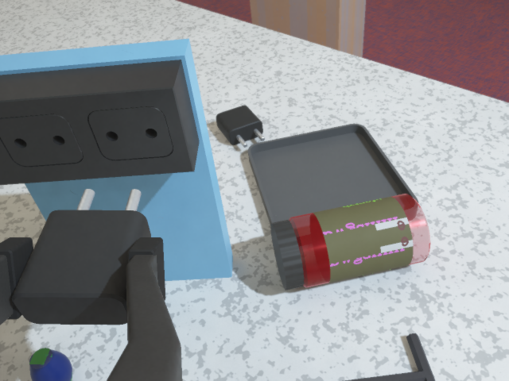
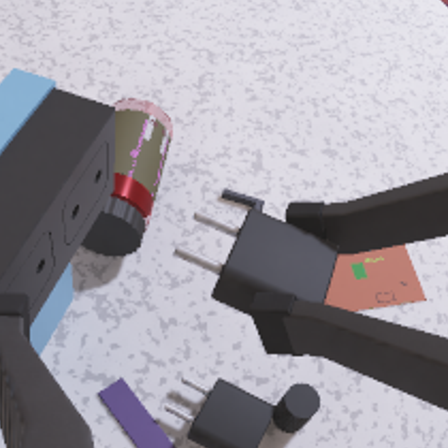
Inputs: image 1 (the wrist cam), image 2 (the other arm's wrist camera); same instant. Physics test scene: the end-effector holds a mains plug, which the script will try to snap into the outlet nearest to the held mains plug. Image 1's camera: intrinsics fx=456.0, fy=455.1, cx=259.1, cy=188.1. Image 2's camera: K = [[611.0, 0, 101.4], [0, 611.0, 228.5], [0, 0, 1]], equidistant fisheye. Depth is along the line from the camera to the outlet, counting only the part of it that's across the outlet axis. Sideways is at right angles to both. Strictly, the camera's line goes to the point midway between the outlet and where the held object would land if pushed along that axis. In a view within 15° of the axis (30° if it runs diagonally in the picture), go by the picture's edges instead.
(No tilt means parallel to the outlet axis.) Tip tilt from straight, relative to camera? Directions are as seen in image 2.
2° toward the camera.
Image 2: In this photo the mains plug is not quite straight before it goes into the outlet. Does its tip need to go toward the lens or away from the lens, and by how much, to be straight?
Away from the lens, 2°
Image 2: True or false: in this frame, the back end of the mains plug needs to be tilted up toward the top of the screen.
True
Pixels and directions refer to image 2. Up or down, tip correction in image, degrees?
Down 2°
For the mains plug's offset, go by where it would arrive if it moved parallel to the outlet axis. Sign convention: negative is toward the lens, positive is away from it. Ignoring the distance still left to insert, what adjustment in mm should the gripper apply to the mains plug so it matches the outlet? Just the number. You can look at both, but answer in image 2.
-1
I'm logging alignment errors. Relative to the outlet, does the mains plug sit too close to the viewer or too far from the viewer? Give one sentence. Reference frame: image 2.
It sits too far from the viewer.
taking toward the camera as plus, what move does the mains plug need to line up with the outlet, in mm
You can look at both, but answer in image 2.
+1 mm
